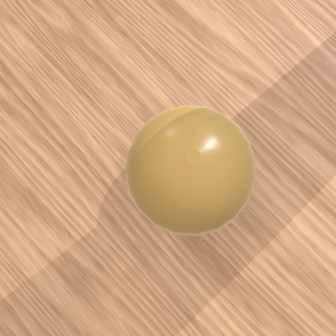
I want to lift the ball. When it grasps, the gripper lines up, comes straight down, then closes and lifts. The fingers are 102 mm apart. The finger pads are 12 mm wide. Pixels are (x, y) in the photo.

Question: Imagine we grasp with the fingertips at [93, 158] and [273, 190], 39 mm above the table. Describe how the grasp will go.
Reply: It's held firmly, and lifts cleanly.
